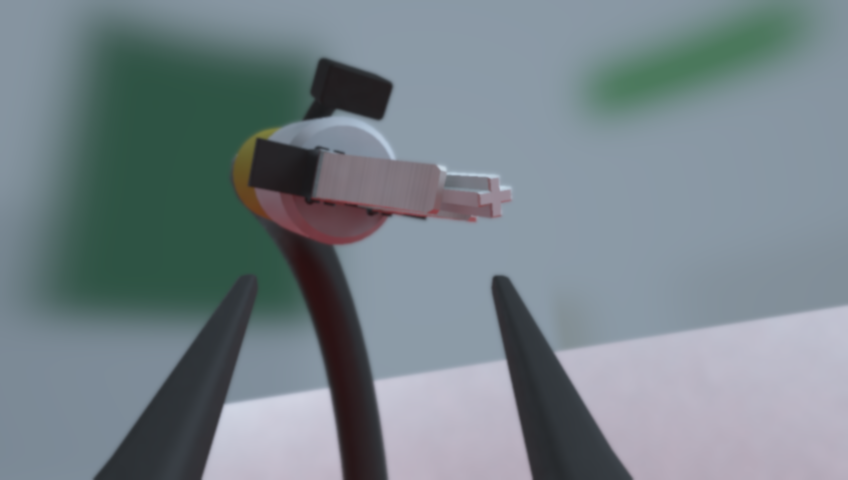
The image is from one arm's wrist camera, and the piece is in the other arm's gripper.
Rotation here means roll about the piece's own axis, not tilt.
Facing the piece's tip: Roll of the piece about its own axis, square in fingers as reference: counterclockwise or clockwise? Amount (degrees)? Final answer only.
counterclockwise, 19°
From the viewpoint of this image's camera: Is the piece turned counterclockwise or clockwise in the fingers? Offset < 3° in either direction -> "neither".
counterclockwise
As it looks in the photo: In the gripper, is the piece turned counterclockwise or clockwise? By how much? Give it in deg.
counterclockwise, 19°
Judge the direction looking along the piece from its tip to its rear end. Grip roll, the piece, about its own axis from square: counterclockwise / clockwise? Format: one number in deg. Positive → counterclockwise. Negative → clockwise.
19
